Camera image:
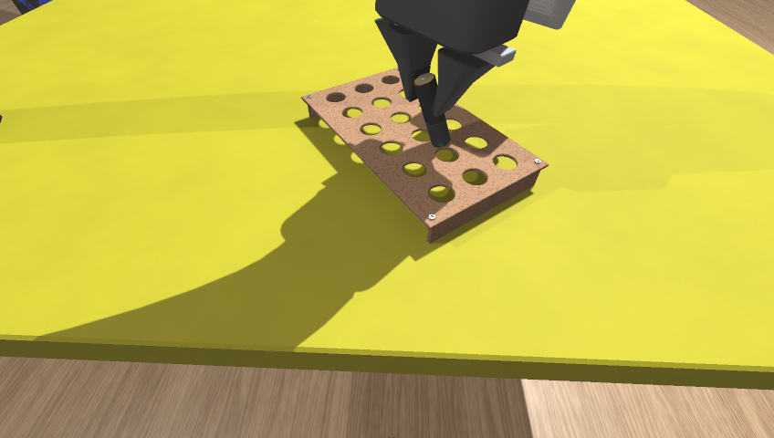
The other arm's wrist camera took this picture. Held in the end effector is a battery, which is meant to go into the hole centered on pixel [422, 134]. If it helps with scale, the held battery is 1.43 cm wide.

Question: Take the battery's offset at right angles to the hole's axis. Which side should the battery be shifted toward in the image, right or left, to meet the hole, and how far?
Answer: Left, 14.3 mm
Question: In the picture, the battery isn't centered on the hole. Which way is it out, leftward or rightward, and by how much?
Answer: Rightward, 14.3 mm
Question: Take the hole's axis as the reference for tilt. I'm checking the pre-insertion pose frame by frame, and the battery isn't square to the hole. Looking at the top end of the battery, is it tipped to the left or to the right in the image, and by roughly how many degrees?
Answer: To the left, about 19°
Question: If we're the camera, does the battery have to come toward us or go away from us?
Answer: away from us
